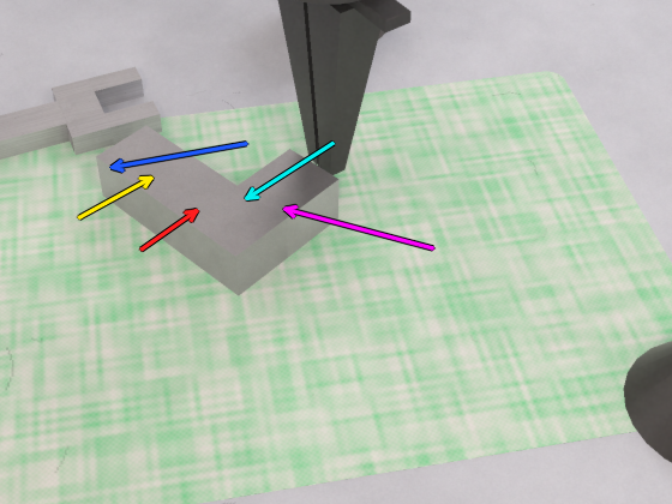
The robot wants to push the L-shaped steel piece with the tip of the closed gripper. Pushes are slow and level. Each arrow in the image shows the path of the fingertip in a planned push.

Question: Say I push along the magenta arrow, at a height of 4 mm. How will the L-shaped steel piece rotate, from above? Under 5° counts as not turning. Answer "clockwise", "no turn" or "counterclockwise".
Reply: counterclockwise
